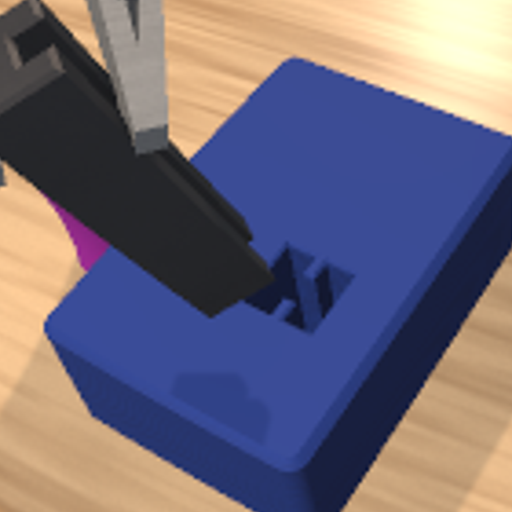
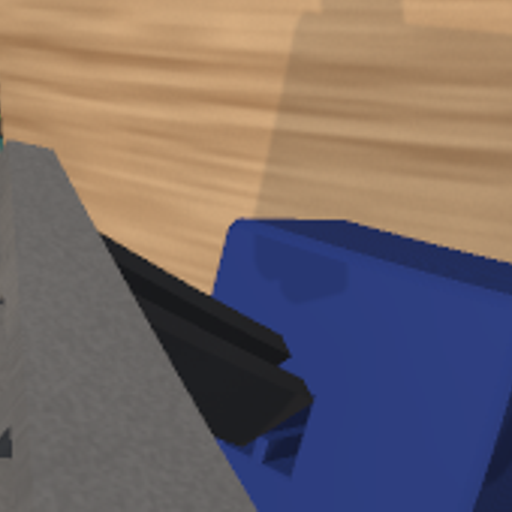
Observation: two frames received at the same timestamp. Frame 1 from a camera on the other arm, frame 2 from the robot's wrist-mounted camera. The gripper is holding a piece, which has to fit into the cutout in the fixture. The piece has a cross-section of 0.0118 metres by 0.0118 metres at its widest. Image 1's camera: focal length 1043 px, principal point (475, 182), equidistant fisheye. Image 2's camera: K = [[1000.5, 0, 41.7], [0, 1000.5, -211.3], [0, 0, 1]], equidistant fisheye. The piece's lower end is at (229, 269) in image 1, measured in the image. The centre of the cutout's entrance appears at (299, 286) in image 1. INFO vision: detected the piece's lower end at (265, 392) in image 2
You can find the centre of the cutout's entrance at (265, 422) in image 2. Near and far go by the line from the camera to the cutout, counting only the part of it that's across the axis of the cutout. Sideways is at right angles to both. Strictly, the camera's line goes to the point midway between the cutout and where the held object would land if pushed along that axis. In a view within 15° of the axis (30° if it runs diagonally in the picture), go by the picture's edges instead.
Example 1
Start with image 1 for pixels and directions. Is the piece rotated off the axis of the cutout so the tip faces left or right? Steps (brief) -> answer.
Tip at (229, 269)
50 mm back along its center line: (74, 130)
If it were straight, that would be at (163, 16)
The difference has a component of 105.3 px left
At about 8.41 px/mm, that's 105.3 / 8.41 = 12.5 mm
Its tail end leans asin(12.5 / 50) = 14° that way, so its tip points right
Final answer: right
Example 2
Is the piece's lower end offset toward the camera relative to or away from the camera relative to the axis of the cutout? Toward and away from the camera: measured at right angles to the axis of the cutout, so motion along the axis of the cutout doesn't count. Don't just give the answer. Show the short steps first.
Image 1: tip at (229, 269), cutout at (299, 286)
Image 2: tip at (265, 392), cutout at (265, 422)
Let g be the gap along the axis, d the offset away from image 1's camera, and s the offset to the right in image 1
s ≈ -10.3 mm
In image 1 it looks 4.7 mm out along the axis: 0.6 g + 0.8 d + 0.04 s = 4.7
In image 2 it looks -0.6 mm out along the axis: 0.64 g - 0.2 d + 0.75 s = -0.6
Solving: g = 10.6 mm, d = -1.6 mm
Final answer: toward
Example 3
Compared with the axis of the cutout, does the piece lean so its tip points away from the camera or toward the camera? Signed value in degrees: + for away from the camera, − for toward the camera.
15
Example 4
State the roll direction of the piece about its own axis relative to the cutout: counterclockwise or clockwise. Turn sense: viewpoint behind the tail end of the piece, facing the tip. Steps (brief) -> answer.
Across its tip, its midline runs from (200, 286) to (257, 252)
Matched to the cutout, that would run from (213, 299) to (245, 240)
So it's rolled about 34° clockwise
Final answer: clockwise
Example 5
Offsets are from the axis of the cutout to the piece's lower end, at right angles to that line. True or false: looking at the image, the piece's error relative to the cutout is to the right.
False
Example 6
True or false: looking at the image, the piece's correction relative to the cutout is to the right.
True
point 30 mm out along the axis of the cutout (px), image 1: (274, 161)
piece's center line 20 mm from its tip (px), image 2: (181, 354)
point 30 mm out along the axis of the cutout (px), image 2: (115, 446)
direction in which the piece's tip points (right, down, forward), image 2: [0.65, 0.63, 0.42]
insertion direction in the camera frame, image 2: [0.78, 0.32, 0.54]
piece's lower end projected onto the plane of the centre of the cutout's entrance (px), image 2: (311, 384)
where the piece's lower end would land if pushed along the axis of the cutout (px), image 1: (240, 309)
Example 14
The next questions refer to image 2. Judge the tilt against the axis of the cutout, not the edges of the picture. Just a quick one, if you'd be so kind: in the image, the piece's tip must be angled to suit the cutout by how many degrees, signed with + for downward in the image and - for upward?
-18°
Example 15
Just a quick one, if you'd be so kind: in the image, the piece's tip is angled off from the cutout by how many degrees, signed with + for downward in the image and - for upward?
+18°
